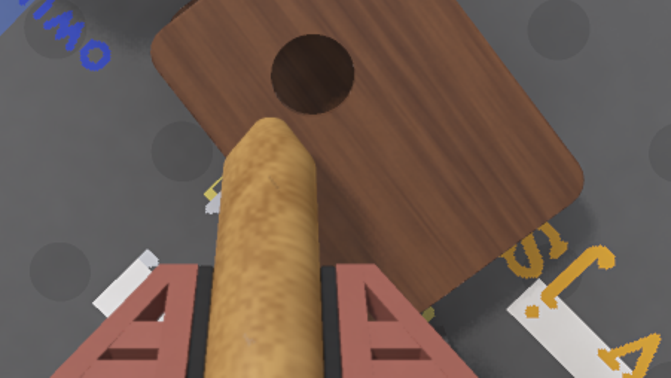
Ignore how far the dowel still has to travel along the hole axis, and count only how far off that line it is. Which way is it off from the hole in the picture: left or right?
Left
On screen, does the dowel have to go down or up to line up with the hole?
Up
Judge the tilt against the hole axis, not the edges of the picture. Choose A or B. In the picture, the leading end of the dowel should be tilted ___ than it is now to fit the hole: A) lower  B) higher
A
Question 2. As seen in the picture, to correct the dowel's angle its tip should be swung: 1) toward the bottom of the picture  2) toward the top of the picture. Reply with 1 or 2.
1
